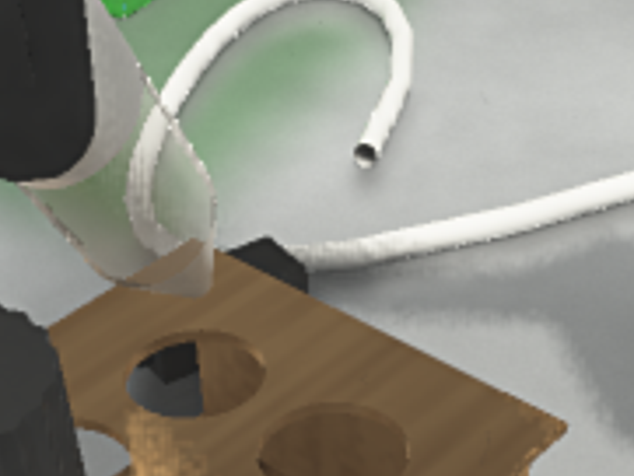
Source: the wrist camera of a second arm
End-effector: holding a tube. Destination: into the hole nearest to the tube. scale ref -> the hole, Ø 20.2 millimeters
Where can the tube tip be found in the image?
[196, 282]

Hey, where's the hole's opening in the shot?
[195, 372]

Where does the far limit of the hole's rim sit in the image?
[190, 330]

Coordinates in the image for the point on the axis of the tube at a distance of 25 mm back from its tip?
[115, 175]

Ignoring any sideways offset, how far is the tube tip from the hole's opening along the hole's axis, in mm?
12.5 mm

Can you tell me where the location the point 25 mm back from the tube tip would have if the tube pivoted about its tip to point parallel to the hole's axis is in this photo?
[175, 91]

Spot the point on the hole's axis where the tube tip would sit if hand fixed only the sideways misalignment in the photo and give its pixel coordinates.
[185, 294]

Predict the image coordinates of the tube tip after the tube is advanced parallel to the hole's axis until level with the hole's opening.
[205, 361]

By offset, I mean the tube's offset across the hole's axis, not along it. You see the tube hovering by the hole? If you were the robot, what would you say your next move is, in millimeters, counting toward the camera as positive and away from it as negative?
+2.4 mm

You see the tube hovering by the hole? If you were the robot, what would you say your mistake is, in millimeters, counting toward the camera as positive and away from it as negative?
-2.4 mm

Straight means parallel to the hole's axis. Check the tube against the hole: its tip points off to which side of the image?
Right

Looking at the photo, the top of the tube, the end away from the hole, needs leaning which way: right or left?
right

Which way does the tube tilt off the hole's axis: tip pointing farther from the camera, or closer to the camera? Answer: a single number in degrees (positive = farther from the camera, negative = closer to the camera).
26.4

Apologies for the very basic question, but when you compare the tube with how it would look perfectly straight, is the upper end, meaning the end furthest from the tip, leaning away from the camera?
No
